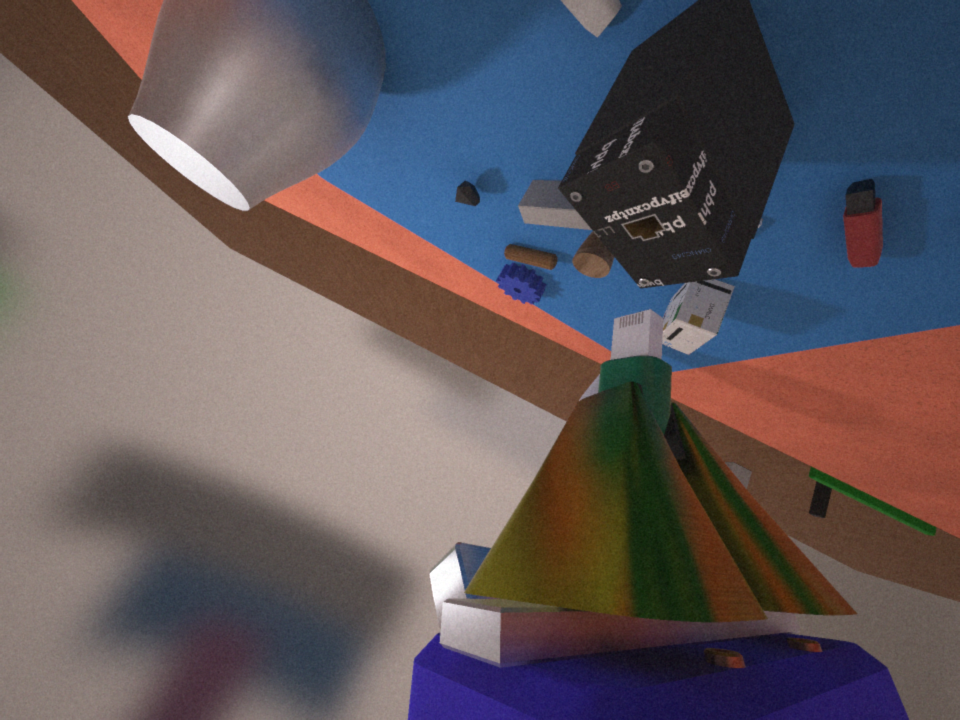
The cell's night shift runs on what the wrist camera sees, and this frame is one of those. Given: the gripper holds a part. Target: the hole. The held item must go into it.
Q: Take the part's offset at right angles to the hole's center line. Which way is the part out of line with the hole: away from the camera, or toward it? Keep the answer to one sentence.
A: It is out of line toward the camera.
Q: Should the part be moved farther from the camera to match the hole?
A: Yes
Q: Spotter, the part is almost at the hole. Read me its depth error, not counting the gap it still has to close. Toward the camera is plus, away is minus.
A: +10.0 mm
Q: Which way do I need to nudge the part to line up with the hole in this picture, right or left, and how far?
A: Left, 10.0 mm
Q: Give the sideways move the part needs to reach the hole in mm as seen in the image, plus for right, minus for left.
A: -10.0 mm
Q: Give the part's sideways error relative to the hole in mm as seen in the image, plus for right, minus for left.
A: +10.0 mm
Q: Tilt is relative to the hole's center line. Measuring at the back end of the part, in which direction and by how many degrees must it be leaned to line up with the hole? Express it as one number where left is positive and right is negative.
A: +16.1°
